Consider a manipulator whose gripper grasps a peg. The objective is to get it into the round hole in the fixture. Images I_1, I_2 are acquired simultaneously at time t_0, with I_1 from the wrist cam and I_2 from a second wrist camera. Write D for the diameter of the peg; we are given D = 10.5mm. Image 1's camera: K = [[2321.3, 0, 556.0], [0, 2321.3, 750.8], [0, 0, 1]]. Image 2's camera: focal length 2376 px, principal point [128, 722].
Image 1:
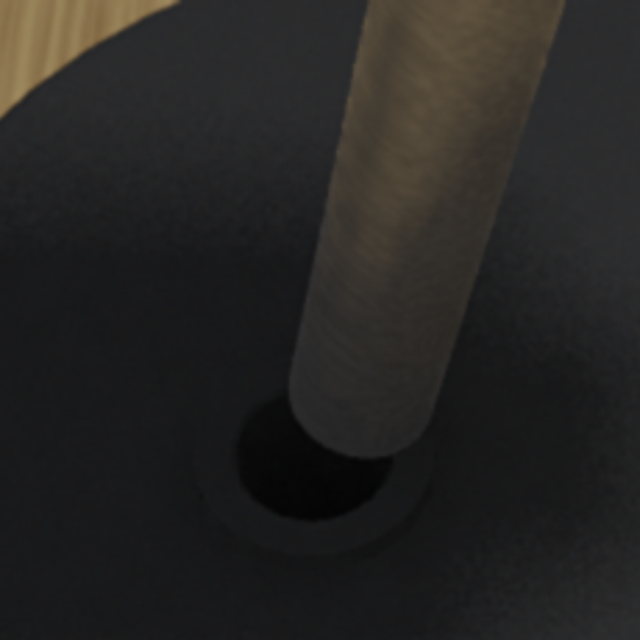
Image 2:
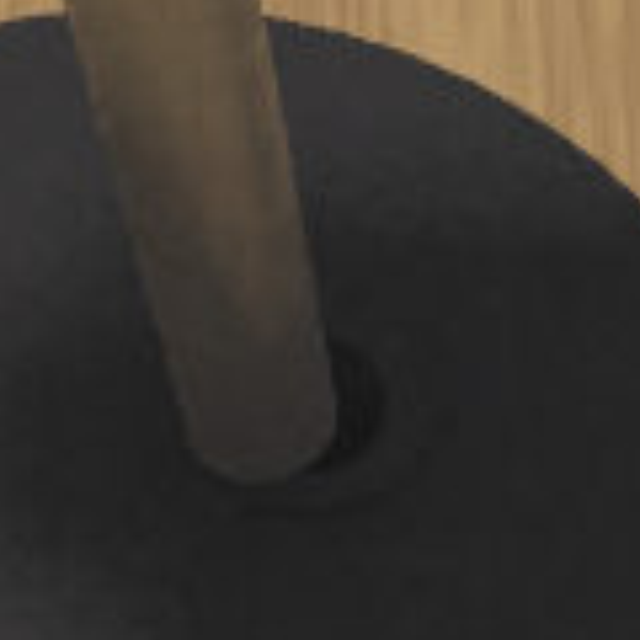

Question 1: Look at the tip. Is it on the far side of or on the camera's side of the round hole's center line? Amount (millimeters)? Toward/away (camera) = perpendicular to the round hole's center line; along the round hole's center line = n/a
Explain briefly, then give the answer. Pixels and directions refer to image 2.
Image 2: tip at [262, 419], round hole at [307, 401]
Image 1: tip at [361, 393], round hole at [314, 451]
Let g be the gap along the axis, d the offset away from image 2's camera, and s the offset to the right in image 2
s ≈ -3.0 mm
In image 2 it looks -1.7 mm out along the axis: 0.55 g + 0.83 d + 0.01 s = -1.7
In image 1 it looks 3.6 mm out along the axis: 0.55 g - 0.8 d + 0.25 s = 3.6
Solving: g = 2.5 mm, d = -3.7 mm
Answer: 3.7 mm to the camera's side
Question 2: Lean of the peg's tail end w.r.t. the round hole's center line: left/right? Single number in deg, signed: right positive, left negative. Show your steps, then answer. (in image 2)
Tip at [262, 419]
30 mm back along its center line: [193, 128]
If it were straight, that would be at [295, 140]
The difference has a component of 103.8 px left
At about 17.02 px/mm, that's 103.8 / 17.02 = 6.1 mm
Its tail end leans asin(6.1 / 30) = 12° that way, so its tip points right
Answer: -12
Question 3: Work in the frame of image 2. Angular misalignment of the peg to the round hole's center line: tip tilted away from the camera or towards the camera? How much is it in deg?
1° towards
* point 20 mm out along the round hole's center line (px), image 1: [289, 283]
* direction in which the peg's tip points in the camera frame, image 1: [-0.21, 0.38, 0.90]
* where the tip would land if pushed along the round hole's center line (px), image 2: [259, 439]
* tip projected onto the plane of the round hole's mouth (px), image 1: [363, 414]
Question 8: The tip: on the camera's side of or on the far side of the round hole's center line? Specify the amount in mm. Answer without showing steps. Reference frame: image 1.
2.7 mm to the far side
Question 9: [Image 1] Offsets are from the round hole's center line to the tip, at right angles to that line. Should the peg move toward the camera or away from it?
toward
